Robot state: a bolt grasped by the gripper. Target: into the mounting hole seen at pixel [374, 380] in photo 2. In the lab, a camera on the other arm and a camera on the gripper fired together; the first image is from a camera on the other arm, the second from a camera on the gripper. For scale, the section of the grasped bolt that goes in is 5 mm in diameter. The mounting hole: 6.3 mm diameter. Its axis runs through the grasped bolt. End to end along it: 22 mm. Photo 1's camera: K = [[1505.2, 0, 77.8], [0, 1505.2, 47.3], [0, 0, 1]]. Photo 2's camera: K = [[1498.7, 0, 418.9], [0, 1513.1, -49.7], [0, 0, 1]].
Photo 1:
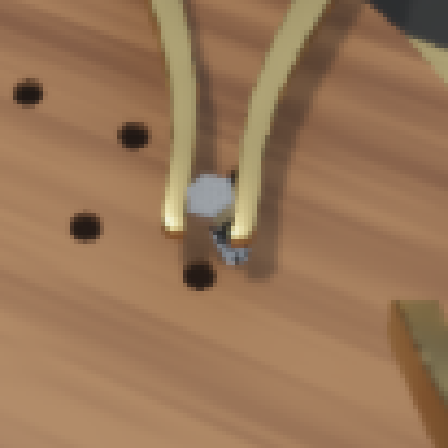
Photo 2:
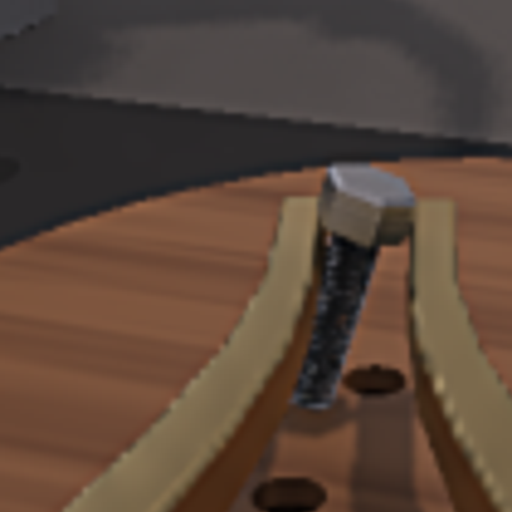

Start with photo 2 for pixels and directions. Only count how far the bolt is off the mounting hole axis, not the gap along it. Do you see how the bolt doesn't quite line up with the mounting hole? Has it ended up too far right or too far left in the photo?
It's ended up too far left.
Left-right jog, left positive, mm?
-6.4 mm
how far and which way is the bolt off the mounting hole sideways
6.4 mm left
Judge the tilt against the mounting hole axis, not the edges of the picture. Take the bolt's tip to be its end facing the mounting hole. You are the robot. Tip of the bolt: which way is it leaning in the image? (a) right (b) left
b
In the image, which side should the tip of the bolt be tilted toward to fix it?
Right
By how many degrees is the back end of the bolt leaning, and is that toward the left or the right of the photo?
16°, toward the right.
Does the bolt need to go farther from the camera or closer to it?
Farther from the camera, by 4.5 mm.
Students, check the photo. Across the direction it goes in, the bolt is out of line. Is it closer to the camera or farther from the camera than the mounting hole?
Closer
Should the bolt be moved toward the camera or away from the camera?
away from the camera
